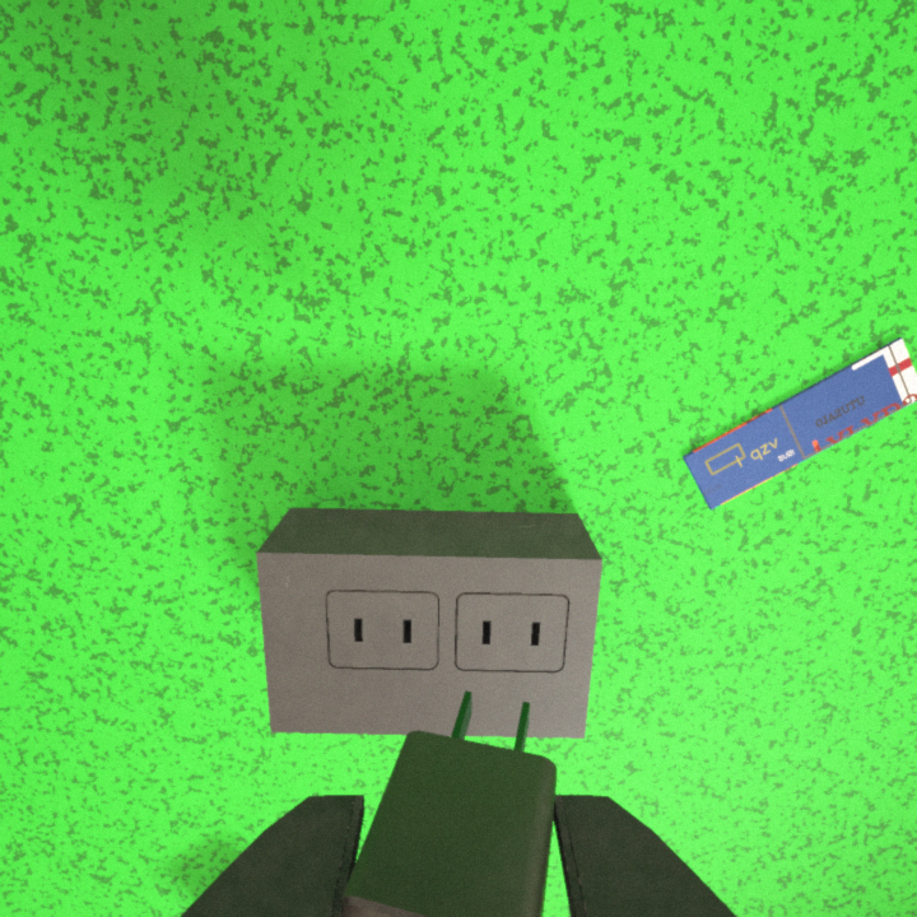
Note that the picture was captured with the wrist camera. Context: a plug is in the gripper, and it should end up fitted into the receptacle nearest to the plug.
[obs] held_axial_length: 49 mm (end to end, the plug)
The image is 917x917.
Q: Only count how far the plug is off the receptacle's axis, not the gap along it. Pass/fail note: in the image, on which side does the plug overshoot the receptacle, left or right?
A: Left

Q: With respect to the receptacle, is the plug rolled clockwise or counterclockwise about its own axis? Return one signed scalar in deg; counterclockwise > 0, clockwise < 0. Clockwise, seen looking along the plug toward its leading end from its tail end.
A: 1.3

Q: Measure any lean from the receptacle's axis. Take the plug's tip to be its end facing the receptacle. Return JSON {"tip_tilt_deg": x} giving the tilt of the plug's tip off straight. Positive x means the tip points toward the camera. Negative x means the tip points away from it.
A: {"tip_tilt_deg": 6.6}

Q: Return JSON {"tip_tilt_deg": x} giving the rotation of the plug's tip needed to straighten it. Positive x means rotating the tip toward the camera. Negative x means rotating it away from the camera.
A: {"tip_tilt_deg": -6.6}

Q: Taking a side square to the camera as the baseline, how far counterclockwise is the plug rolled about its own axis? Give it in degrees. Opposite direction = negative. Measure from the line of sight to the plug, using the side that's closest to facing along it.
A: 9.4

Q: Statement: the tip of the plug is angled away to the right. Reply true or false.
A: true

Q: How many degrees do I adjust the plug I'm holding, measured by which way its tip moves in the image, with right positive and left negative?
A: -15.3°
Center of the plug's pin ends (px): [497, 706]
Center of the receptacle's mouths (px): [511, 633]
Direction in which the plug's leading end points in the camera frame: [0.25, -0.41, 0.88]
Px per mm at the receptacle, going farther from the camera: 3.4
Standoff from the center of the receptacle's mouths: 25.6 mm
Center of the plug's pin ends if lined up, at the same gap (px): [521, 699]
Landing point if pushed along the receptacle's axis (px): [491, 638]
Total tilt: 16.6°
